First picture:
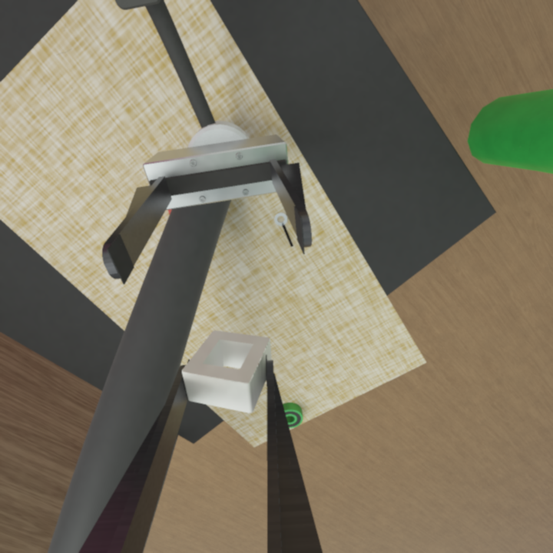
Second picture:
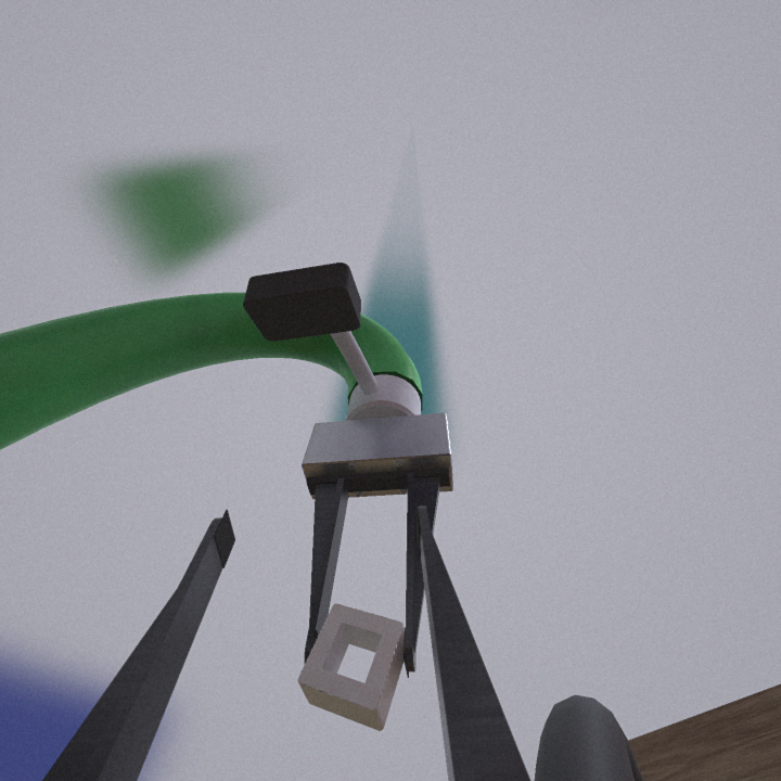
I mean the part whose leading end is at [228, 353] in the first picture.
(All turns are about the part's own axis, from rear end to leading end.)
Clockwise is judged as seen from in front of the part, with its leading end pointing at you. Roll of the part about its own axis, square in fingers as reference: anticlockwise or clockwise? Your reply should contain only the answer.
clockwise
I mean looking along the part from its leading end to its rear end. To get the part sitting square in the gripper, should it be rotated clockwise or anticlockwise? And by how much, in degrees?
anticlockwise, 17°
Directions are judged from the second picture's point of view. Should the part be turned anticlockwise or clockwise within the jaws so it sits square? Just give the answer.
anticlockwise
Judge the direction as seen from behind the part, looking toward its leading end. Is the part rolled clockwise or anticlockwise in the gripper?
anticlockwise
